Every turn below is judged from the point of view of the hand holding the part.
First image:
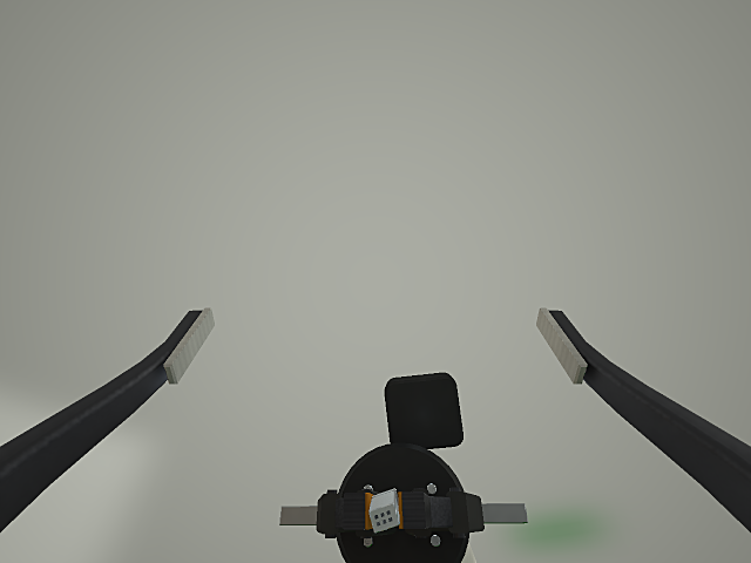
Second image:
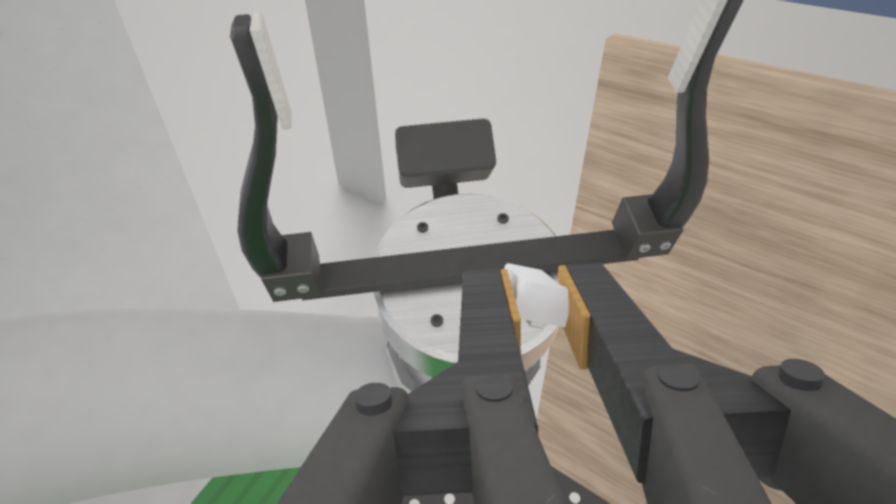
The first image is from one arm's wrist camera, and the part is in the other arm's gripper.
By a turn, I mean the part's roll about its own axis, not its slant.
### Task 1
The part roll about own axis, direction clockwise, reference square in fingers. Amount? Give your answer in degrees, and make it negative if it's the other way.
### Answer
+16

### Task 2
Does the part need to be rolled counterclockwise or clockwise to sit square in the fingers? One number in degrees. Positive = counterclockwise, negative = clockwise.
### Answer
+16

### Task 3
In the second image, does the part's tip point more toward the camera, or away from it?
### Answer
away
